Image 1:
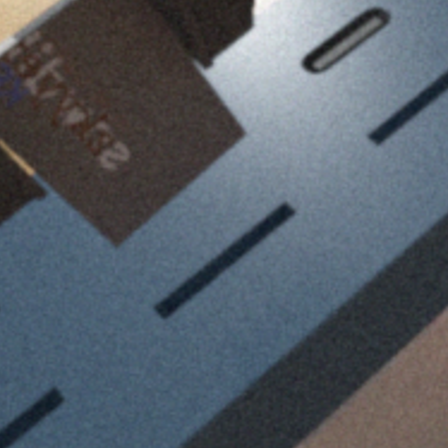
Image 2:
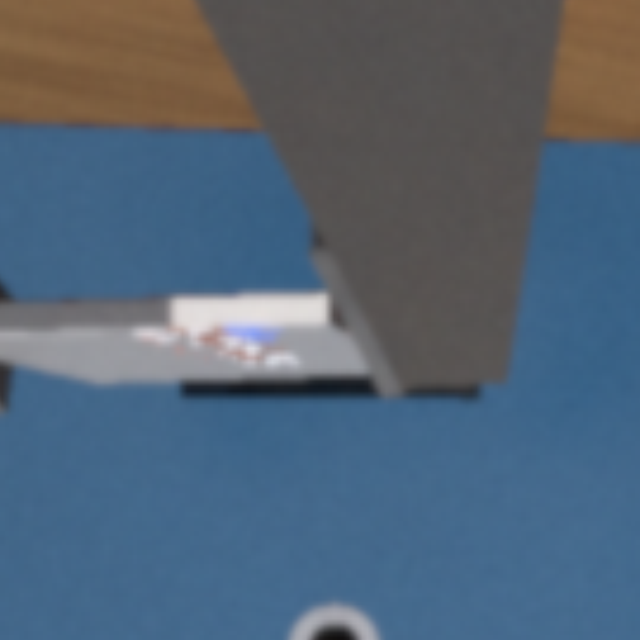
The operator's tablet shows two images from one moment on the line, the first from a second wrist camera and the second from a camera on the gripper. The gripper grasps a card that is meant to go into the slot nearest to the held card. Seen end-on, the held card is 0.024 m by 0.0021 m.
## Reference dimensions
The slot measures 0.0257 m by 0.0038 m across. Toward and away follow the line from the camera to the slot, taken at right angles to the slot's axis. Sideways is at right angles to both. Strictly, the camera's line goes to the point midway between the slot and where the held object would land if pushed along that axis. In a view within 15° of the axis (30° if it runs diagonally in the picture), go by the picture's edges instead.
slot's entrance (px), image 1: [226, 258]
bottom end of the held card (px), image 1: [181, 186]
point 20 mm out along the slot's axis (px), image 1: [161, 179]
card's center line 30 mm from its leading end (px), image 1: [45, 35]
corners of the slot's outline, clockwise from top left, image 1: [152, 307], [285, 200], [297, 212], [164, 321]
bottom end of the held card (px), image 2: [260, 364]
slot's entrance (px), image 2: [332, 377]
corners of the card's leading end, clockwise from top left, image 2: [97, 356], [416, 345], [418, 371], [98, 383]
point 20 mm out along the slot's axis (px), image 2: [266, 352]
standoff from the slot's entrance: 16 mm
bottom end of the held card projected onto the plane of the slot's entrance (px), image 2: [315, 383]
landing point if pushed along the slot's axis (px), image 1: [232, 250]
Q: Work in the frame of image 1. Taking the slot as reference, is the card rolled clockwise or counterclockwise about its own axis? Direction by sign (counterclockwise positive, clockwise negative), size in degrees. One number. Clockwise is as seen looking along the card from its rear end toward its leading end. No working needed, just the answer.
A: 3
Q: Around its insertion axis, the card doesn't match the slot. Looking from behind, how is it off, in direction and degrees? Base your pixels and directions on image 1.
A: Counter-clockwise by 3°
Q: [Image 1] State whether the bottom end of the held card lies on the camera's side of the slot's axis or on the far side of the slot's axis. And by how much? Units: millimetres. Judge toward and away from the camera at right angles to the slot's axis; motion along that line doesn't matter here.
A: far side, 1 mm
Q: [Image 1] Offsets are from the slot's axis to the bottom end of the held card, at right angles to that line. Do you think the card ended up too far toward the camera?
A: No
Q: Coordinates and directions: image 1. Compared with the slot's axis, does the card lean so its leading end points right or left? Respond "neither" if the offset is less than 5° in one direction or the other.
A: neither
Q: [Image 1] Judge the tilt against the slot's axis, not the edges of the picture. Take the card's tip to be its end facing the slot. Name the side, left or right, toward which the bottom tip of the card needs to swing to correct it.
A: left
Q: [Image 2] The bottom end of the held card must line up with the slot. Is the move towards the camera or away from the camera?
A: towards
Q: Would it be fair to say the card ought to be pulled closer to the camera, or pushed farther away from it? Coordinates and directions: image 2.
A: pulled
